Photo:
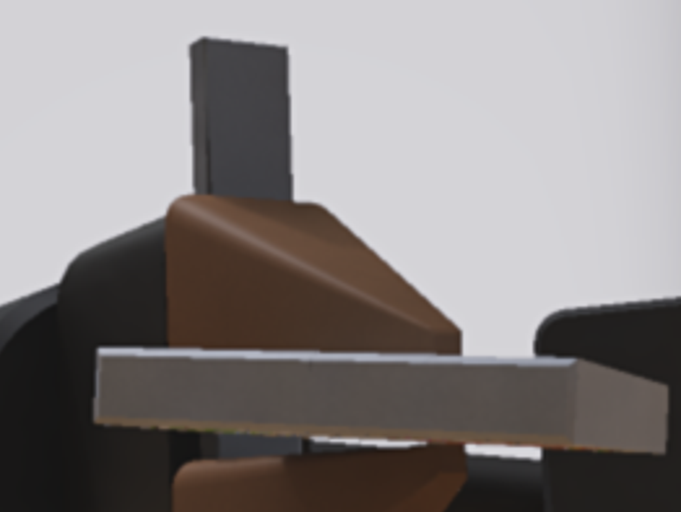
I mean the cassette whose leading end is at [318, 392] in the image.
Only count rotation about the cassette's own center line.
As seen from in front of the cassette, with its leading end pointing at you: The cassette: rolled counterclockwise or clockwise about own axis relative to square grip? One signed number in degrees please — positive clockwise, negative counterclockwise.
5
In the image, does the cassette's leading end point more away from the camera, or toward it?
toward
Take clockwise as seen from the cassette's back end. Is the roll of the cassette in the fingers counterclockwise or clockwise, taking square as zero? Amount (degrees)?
5 degrees counterclockwise
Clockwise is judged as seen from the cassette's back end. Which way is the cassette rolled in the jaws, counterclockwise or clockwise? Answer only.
counterclockwise
